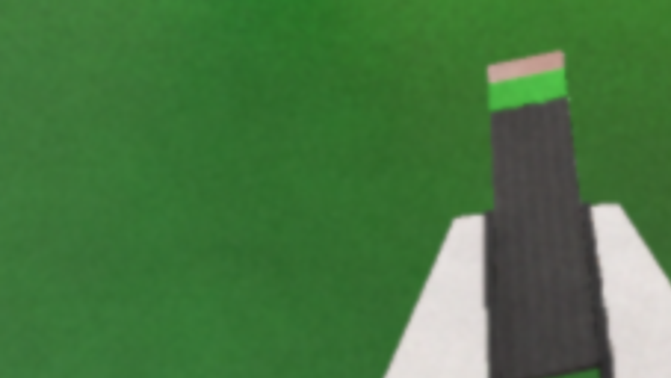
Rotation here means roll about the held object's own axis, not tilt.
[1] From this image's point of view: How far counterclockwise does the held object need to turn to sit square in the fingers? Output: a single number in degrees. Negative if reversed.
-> -8
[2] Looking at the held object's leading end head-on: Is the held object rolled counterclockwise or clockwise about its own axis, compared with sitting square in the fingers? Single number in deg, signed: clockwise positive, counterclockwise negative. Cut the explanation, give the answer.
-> 8
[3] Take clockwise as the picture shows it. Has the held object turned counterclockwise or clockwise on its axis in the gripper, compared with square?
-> Counterclockwise
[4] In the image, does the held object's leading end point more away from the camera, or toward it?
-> Away
